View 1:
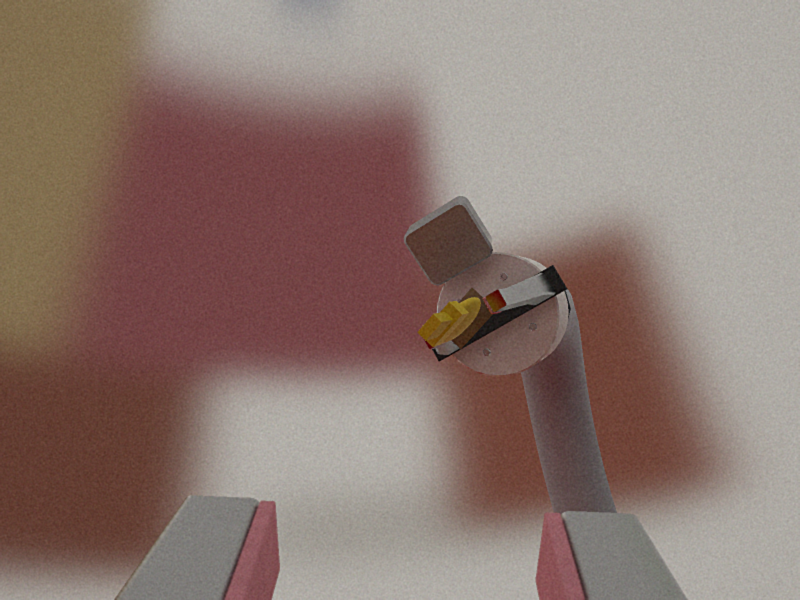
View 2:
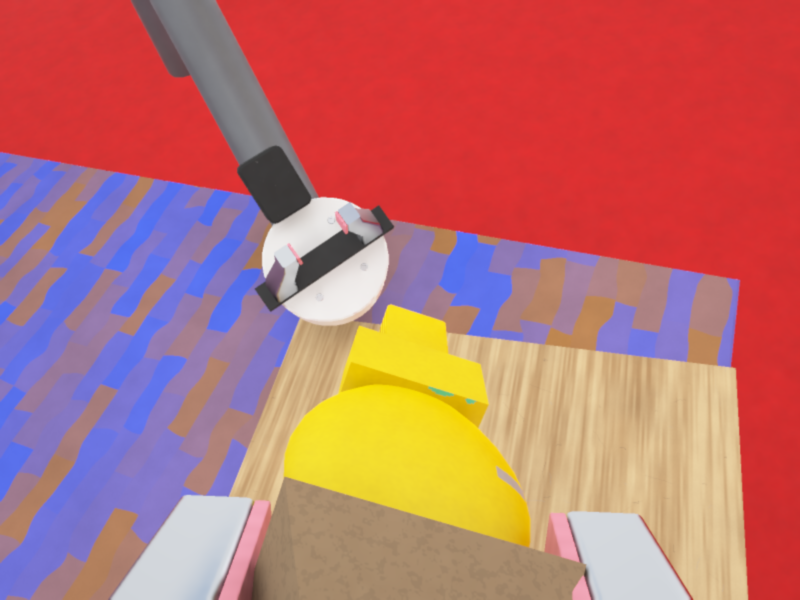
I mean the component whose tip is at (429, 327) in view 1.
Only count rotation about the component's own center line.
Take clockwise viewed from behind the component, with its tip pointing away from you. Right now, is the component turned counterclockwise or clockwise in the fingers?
Clockwise
